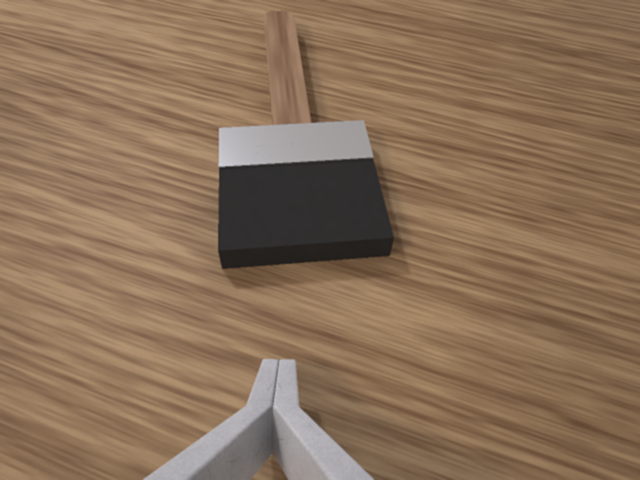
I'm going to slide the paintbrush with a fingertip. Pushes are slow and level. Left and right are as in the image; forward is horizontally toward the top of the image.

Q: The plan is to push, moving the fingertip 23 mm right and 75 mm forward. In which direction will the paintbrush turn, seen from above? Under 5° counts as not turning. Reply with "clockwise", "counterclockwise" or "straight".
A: counterclockwise

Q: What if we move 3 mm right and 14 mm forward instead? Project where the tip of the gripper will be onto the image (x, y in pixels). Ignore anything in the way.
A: (289, 341)

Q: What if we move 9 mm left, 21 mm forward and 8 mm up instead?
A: (253, 310)
